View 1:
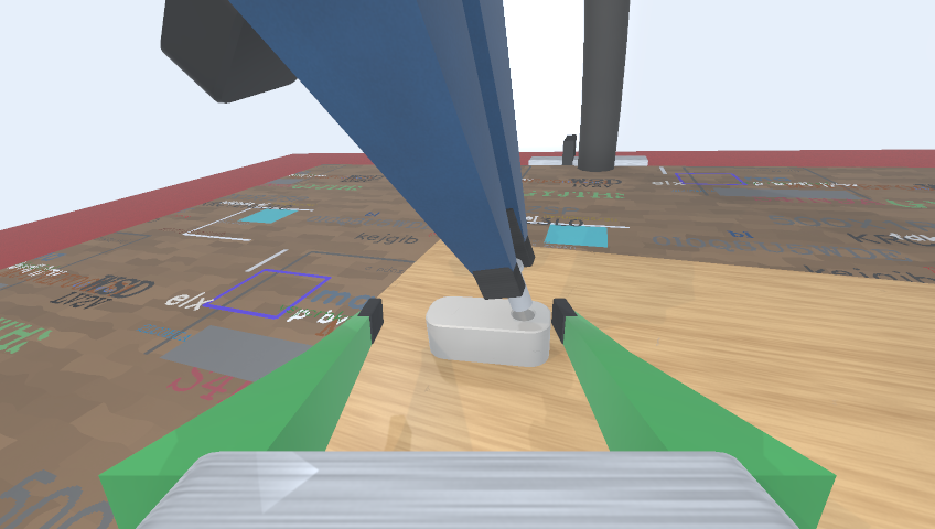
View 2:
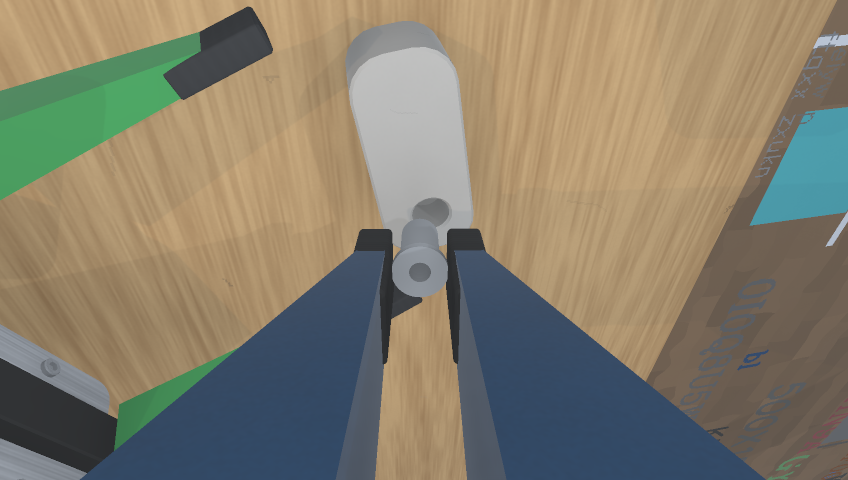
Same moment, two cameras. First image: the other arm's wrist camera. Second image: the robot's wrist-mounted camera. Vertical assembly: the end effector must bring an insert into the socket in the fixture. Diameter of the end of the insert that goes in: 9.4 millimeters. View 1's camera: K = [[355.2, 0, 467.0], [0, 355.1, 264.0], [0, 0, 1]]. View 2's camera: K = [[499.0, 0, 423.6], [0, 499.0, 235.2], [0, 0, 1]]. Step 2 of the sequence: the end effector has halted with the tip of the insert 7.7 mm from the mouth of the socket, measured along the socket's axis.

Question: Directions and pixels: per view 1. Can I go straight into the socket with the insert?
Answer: No. Swing the insert's back end 17 degrees right and 5 degrees to the far side, pivoting on its tip. Shift the insert 1 mm right and 4 mm to the far side. Then guide it straight in.
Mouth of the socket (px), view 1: (523, 313)
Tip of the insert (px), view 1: (521, 304)
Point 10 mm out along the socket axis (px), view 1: (523, 294)
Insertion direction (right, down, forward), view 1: [0.06, 0.89, 0.46]
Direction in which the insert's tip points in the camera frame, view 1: [0.37, 0.81, 0.46]
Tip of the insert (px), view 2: (419, 235)
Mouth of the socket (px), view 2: (431, 215)
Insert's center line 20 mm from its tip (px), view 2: (419, 271)
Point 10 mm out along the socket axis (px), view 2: (438, 238)
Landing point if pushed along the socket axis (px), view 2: (415, 217)
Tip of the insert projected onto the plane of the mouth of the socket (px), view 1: (521, 318)
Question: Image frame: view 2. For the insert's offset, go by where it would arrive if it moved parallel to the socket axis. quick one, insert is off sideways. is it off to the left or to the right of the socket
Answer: to the left
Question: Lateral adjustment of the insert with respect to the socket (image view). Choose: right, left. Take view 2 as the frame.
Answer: Right
